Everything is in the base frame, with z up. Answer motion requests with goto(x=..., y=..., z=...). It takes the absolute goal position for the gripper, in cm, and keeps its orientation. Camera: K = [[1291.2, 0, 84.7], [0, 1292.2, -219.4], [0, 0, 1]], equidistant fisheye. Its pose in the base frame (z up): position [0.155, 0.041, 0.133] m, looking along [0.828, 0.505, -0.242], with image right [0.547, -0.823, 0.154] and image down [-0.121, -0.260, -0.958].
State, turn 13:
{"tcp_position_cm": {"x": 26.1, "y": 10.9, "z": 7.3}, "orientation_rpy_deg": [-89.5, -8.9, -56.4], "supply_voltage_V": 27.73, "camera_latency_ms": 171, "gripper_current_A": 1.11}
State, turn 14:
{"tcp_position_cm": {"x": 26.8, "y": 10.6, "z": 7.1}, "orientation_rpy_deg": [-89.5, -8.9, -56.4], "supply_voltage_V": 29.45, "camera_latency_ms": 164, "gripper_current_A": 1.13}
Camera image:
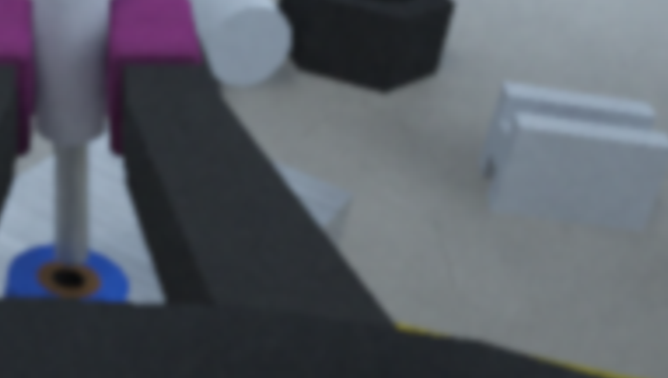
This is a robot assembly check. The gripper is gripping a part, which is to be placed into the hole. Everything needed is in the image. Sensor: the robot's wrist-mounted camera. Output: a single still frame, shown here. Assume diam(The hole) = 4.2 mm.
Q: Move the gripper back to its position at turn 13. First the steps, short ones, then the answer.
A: Now at {"x": 26.8, "y": 10.6, "z": 7.1}
Move by {"x": -0.7, "y": 0.3, "z": 0.2}
x: 26.8 - 0.7 = 26.1
y: 10.6 + 0.3 = 10.9
z: 7.1 + 0.2 = 7.3
Answer: goto(x=26.1, y=10.9, z=7.3)
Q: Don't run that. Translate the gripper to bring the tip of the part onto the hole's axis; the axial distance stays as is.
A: goto(x=26.8, y=10.6, z=7.1)
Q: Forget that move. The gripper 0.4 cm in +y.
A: goto(x=26.8, y=11.0, z=7.1)
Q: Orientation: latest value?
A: [-89.5, -8.9, -56.4]
